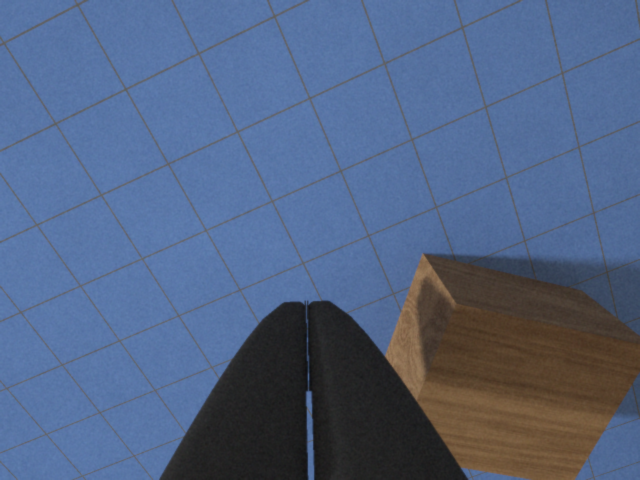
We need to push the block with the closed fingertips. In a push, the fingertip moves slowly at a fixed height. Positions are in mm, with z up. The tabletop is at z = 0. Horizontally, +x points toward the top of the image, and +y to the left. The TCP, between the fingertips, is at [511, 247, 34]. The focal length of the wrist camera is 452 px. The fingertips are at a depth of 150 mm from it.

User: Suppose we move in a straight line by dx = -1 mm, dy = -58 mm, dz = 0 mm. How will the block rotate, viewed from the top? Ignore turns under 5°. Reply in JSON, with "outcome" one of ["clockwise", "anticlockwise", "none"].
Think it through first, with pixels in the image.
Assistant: The push goes from [306, 312] to [477, 310].
In the image, it goes mostly right.
The center of mass is at [494, 366]. Projected to the push's height, it's at [509, 389].
The push's line passes above the center of mass.
Pushing right, above the center of mass, turns it clockwise.
Answer: {"outcome": "clockwise"}

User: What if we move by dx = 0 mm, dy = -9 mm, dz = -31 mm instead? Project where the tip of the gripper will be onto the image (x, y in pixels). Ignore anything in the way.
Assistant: [327, 272]

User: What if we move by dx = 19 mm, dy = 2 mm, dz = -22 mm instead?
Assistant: [298, 235]
